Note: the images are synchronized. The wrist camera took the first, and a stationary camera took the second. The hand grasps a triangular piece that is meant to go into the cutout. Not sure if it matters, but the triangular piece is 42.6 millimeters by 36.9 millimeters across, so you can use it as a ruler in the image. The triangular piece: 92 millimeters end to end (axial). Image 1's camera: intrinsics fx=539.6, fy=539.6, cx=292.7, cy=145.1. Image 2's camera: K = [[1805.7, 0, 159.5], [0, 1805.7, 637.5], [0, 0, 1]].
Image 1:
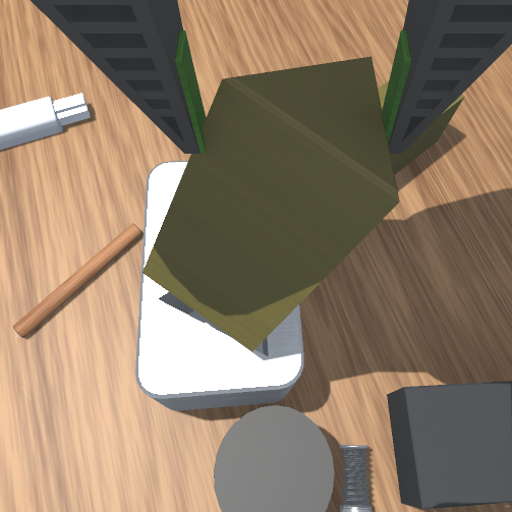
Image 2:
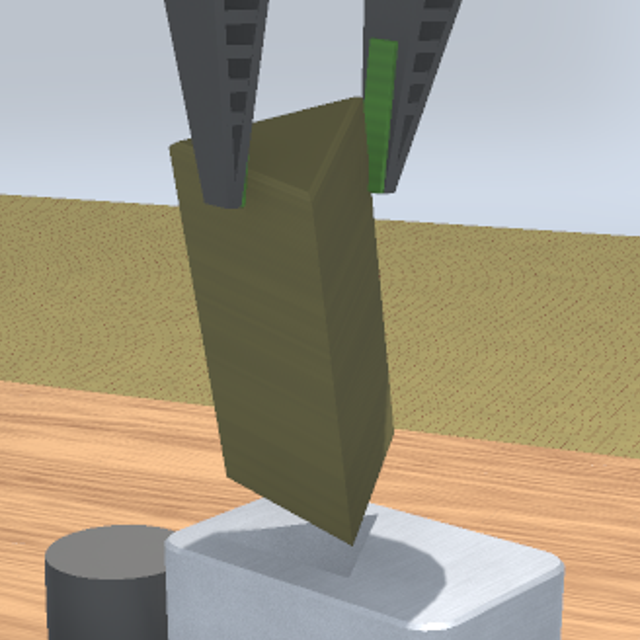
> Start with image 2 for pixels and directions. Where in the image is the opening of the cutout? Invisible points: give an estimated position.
(313, 541)
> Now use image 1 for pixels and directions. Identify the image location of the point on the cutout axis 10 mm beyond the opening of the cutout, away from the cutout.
(228, 286)
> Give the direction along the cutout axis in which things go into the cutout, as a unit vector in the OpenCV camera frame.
[-0.08, 0.50, 0.86]
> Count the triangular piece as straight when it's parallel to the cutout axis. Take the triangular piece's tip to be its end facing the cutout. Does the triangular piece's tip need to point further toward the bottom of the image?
No
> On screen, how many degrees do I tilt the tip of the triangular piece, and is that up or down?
10°, up
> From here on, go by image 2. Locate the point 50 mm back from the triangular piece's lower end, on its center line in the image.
(301, 312)
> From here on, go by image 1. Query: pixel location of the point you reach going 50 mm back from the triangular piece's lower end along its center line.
(268, 206)
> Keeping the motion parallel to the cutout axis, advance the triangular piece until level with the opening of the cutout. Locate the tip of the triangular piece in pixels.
(218, 294)
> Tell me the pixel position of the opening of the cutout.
(229, 294)
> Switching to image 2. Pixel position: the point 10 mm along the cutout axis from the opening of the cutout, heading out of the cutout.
(313, 502)
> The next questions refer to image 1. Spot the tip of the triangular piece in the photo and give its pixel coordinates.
(216, 284)
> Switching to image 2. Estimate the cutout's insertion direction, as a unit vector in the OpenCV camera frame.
[0.04, 0.91, 0.41]
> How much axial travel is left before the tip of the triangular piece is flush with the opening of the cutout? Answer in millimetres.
12.6 mm
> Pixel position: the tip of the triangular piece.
(324, 488)
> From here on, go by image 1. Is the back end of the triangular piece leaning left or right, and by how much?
Right, 18°
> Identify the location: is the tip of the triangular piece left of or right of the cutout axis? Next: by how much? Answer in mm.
Left, 3.9 mm
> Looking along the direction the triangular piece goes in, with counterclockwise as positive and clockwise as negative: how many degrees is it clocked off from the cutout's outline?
-5°
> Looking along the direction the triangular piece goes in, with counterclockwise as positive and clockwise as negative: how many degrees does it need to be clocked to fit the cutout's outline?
5°
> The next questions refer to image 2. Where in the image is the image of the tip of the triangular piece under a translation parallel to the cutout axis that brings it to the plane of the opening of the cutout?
(324, 537)
